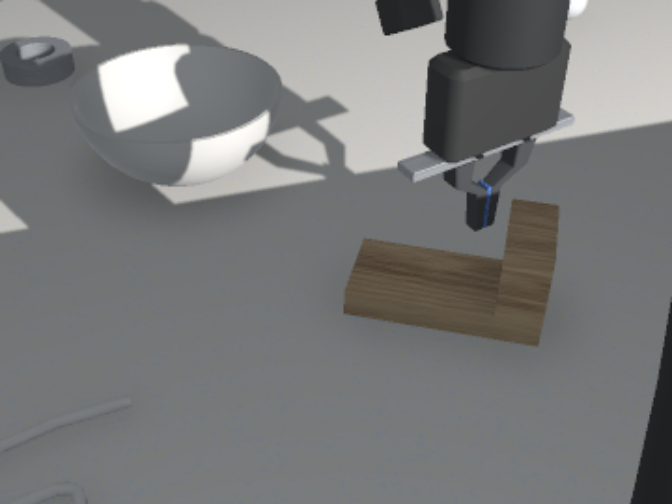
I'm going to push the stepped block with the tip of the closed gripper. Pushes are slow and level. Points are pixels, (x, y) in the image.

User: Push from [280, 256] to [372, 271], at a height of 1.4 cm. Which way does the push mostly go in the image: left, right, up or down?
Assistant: right

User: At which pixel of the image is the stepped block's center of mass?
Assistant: [476, 279]

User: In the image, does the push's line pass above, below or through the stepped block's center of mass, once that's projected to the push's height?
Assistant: Through it

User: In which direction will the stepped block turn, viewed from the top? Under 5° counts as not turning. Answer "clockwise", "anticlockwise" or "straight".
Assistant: straight
